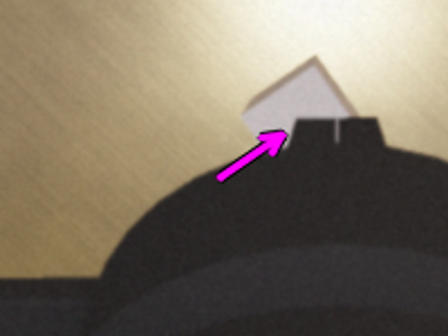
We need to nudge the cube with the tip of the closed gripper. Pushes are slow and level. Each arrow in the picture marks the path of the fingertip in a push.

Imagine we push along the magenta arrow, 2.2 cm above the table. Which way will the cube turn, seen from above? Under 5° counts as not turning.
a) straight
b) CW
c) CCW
a
